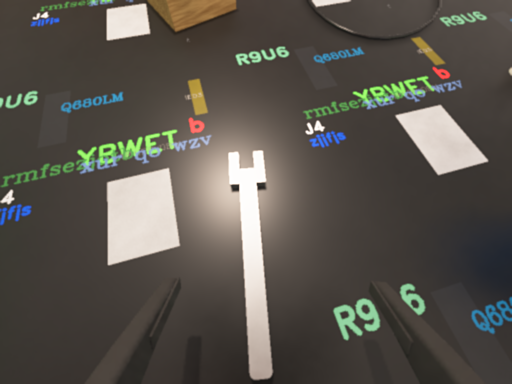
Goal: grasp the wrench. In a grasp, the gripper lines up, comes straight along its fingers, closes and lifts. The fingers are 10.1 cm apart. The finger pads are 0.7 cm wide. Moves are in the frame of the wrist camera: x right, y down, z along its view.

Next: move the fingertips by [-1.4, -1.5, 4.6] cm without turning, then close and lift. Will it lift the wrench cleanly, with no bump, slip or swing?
No

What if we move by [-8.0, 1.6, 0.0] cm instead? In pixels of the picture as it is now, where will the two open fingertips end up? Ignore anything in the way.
[32, 311] and [219, 315]
